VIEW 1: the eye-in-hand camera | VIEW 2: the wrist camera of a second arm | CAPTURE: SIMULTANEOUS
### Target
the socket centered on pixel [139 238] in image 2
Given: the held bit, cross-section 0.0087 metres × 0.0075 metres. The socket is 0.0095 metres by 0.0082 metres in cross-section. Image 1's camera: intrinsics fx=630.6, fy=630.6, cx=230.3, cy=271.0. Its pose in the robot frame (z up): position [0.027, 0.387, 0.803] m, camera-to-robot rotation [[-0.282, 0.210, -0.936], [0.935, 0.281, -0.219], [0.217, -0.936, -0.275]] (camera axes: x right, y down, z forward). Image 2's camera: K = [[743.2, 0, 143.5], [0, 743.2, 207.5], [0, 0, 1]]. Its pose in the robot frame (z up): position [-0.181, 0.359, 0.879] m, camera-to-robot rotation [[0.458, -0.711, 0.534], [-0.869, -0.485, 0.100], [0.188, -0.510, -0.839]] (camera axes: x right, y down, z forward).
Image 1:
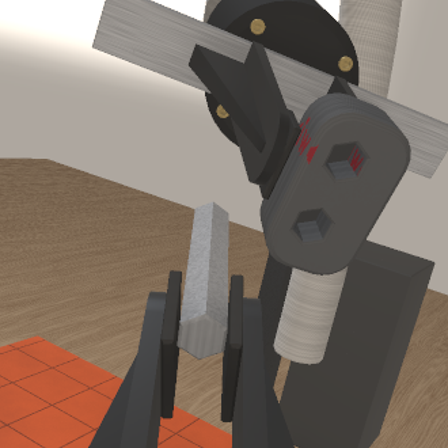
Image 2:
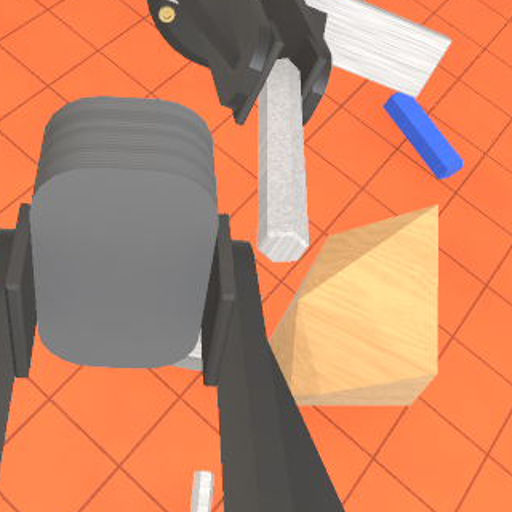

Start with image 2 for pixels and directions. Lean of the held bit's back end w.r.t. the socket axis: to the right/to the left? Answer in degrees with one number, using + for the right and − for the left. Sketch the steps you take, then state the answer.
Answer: Tip at (282, 249)
30 mm back along its center line: (280, 132)
If it were straight, that would be at (264, 138)
The difference has a component of 15.4 px to the right
At about 5.14 px/mm, that's 15.4 / 5.14 = 3.0 mm
Its back end leans asin(3.0 / 30) = 6° that way, so its tip points to the left
=> 6
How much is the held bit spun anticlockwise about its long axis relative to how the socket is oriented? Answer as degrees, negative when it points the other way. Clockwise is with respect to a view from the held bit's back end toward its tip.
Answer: 14
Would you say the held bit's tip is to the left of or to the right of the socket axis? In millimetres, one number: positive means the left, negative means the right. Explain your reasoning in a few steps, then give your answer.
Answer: Tip at (282, 249), socket at (139, 238)
Gap along the axis ≈ 3.6 mm
Pushed straight in, it lands at (285, 265)
Its miss has a component of 143.3 px to the right
Scale that way ≈ 6.18 px/mm
Offset = 143.3 / 6.18 = 23.2 mm
=> -23.2
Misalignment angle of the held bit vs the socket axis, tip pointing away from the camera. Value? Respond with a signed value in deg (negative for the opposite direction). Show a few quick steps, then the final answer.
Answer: Tip at (282, 249)
30 mm back along its center line: (280, 132)
If it were straight, that would be at (264, 138)
The difference has a component of 5.2 px nearer to the camera
At about 3.99 px/mm, that's 5.2 / 3.99 = 1.3 mm
Its back end leans asin(1.3 / 30) = 2° that way, so its tip points further from the camera
=> 2
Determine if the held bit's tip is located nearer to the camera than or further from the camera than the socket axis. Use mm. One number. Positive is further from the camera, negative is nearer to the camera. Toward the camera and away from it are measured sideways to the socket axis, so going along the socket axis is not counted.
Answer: 8.5
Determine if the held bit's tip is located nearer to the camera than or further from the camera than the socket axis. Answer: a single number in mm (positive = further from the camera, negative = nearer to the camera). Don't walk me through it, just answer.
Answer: 8.5
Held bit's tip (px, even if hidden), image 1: (210, 218)
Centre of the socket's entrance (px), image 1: (312, 227)
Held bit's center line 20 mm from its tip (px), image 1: (207, 256)
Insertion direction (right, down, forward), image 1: [-0.06, -0.53, 0.84]
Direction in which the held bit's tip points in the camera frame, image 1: [0.00, -0.45, 0.89]
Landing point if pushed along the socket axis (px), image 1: (210, 211)
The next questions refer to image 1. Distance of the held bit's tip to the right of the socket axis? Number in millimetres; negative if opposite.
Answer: -22.5
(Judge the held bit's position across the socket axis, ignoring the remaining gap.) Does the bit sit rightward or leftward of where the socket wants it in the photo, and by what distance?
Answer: Leftward, 22.5 mm
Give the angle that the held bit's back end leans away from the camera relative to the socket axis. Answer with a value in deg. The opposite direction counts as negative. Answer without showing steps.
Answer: -6
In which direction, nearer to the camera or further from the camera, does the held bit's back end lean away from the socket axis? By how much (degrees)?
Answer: 6° nearer
